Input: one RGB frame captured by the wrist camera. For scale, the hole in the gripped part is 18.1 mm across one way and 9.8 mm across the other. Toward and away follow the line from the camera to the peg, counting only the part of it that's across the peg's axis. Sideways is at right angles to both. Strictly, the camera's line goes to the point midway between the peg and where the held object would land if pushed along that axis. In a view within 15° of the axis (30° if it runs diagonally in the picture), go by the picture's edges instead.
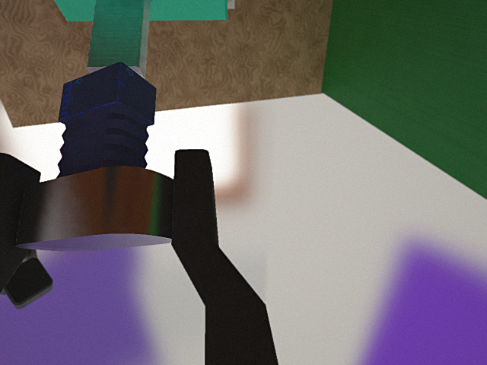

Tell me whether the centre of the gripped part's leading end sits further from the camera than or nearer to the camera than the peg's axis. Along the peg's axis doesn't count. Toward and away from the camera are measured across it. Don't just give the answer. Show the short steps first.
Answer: Leading end at (110,86), peg at (116,74)
Gap along the axis ≈ 6.6 mm
Pushed straight on, it lands at (112,68)
Its miss has a component of 5.5 px nearer to the camera
Scale that way ≈ 1.79 px/mm
Offset = 5.5 / 1.79 = 3.1 mm
Answer: nearer
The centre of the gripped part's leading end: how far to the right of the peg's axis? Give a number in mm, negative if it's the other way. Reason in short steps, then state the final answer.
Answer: Leading end at (110,86), peg at (116,74)
Gap along the axis ≈ 6.6 mm
Pushed straight on, it lands at (112,68)
Its miss has a component of 4.6 px to the left
Scale that way ≈ 3.36 px/mm
Offset = 4.6 / 3.36 = 1.4 mm
Answer: -1.4
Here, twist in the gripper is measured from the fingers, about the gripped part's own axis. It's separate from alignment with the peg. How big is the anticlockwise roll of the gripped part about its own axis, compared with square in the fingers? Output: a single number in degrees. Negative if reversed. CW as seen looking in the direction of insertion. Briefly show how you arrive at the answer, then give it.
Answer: Across its leading end, its midline runs from (89,72) to (129,98)
Square in the fingers, that would run from (100,70) to (119,99)
So it's rolled about 26° anticlockwise
Answer: +26
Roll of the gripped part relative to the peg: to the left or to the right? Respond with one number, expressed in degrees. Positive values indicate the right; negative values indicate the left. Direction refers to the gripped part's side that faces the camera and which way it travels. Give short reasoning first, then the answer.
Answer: Across its leading end, its midline runs from (89,72) to (129,98)
Matched to the peg, that would run from (100,70) to (119,99)
So it's rolled about 26° to the left
Answer: -26
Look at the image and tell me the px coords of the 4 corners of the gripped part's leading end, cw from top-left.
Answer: (61,83), (121,60), (158,88), (102,107)
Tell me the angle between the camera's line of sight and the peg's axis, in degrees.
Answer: 56°
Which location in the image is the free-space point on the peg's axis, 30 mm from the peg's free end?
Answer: (108,159)
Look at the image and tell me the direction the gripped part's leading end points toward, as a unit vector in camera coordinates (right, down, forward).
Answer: [-0.03, -0.96, 0.29]
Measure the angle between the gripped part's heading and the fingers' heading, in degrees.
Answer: 0°
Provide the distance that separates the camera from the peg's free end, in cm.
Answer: 12.1 cm
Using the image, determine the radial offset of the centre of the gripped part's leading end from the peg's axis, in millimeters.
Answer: 3.3 mm
